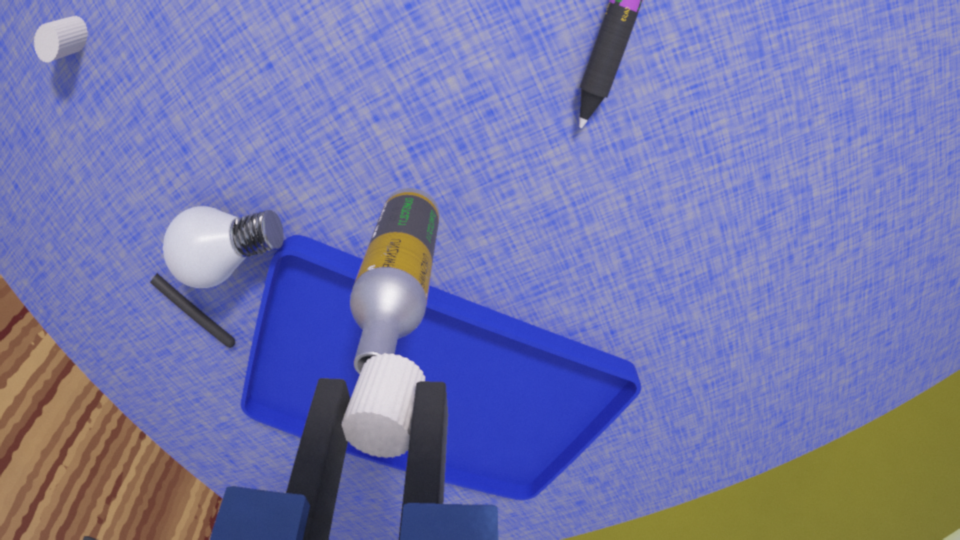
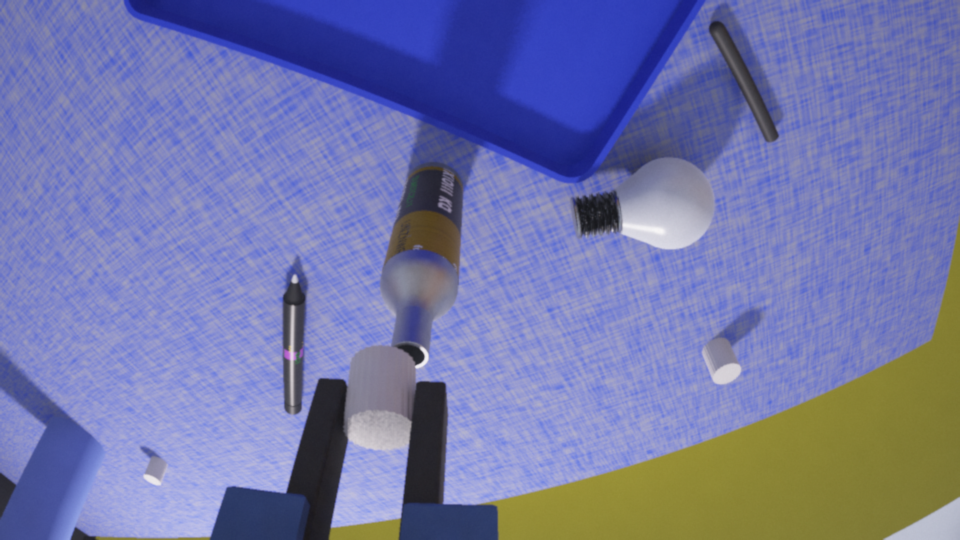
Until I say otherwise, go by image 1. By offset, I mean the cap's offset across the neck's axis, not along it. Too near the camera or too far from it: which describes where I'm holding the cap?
Too near the camera.

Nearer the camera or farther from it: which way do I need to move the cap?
Farther from it.

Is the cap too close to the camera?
Yes.

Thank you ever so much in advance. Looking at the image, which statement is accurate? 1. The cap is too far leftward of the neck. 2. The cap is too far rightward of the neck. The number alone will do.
2

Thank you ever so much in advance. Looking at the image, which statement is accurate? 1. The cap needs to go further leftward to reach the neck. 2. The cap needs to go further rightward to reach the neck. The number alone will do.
1

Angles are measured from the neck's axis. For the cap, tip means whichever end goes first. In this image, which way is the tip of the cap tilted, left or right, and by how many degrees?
Right, 5 degrees

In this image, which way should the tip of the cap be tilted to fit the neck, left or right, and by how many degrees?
Left, 5 degrees

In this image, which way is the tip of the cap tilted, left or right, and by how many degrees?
Right, 5 degrees
